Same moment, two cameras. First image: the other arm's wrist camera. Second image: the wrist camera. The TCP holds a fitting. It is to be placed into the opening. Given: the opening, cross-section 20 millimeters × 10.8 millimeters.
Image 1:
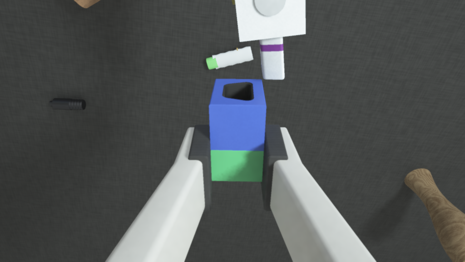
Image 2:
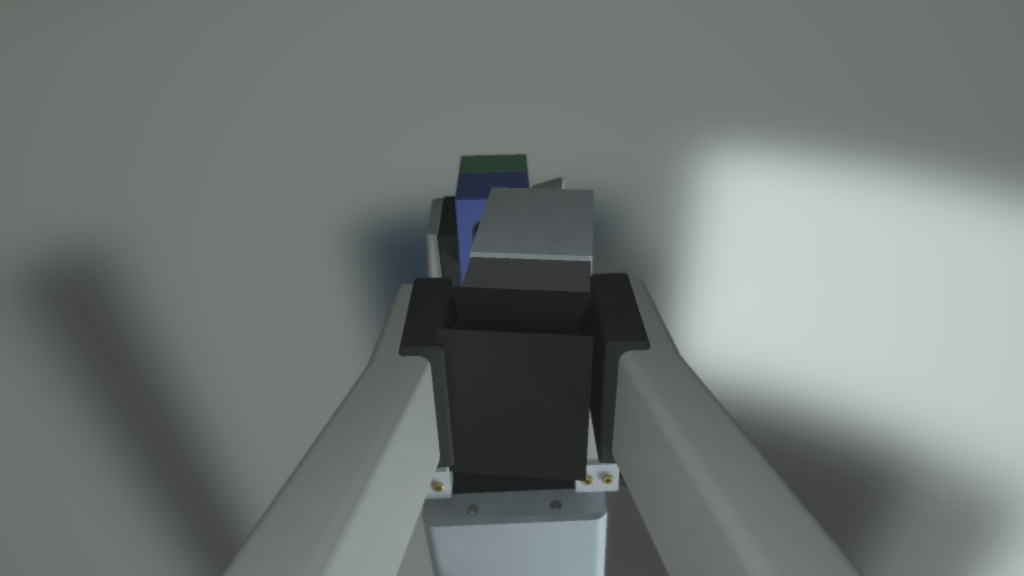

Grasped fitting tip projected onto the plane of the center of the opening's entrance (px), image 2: [546, 202]
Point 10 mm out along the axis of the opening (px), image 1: [238, 65]
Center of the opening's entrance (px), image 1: [238, 90]
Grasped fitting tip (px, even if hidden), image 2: [547, 206]

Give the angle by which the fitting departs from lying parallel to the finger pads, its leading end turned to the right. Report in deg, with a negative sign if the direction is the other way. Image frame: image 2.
7
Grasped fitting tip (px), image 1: [272, 73]
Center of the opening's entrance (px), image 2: [494, 246]
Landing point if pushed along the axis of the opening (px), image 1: [272, 80]

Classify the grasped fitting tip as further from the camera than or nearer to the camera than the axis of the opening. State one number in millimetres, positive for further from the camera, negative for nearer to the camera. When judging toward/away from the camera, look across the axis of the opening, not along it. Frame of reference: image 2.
-12.7

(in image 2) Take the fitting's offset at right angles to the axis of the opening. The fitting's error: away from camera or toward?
Toward the camera.

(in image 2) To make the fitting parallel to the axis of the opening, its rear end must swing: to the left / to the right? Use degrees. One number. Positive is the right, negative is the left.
7
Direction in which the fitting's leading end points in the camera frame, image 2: [0.11, -0.53, 0.84]
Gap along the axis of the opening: 2.9 mm
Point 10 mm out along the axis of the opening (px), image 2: [494, 263]
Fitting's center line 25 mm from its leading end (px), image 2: [540, 251]

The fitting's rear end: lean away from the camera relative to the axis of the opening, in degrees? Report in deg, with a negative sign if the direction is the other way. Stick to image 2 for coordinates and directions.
0
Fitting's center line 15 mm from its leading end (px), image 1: [270, 38]

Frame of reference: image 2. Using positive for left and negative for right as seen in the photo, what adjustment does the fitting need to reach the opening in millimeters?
+15.1 mm

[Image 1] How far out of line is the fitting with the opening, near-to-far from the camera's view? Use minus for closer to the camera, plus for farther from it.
+14.0 mm
